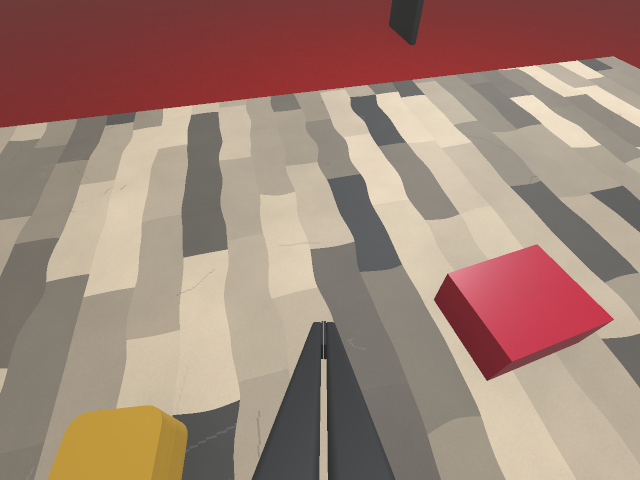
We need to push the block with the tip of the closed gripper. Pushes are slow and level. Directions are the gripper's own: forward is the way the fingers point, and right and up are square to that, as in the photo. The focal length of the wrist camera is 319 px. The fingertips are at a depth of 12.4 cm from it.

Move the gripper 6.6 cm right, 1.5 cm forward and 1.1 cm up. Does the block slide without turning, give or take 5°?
No

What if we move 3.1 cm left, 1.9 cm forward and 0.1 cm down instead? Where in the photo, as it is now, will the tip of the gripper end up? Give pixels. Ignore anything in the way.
(255, 308)
